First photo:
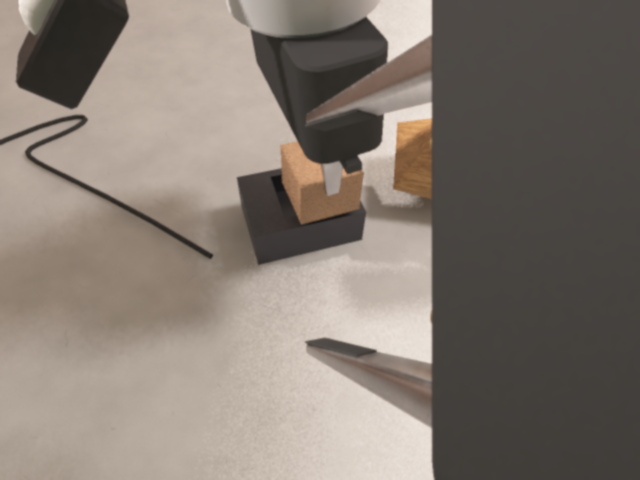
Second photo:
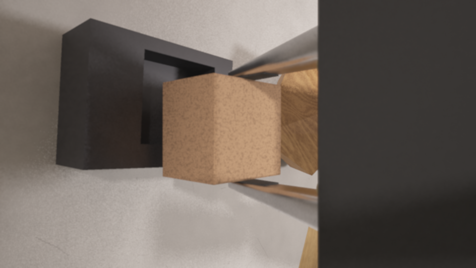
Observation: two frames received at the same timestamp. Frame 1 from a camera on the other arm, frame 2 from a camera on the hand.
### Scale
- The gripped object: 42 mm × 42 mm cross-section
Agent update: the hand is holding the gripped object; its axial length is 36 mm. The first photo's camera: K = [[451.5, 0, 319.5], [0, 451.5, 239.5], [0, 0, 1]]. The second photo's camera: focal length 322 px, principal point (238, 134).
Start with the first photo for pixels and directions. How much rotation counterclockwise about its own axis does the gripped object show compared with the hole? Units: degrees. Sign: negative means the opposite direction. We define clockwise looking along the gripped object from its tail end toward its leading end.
2.6
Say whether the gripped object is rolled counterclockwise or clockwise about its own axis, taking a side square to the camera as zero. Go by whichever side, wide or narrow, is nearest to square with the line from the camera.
Counterclockwise
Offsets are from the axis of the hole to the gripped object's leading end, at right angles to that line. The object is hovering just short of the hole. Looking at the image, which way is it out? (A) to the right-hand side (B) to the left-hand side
A
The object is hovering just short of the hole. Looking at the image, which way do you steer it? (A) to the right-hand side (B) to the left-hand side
B
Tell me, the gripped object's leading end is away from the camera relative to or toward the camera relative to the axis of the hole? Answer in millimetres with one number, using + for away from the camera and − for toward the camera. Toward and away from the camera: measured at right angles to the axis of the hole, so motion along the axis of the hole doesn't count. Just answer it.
-11.0
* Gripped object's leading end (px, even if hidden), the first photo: (319, 196)
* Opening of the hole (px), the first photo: (305, 190)
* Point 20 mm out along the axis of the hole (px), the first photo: (305, 170)
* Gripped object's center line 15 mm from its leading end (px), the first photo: (320, 180)
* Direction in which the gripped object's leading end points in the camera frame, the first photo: [-0.02, 0.62, 0.79]
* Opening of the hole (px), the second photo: (181, 101)
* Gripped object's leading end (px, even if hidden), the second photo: (198, 129)
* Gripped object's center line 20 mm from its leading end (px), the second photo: (226, 129)
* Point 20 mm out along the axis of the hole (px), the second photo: (208, 99)
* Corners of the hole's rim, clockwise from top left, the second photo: (144, 48), (215, 67), (212, 145), (140, 144)
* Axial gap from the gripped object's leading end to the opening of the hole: 6.0 mm
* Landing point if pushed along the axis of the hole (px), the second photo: (190, 130)
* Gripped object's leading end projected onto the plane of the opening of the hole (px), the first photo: (319, 201)
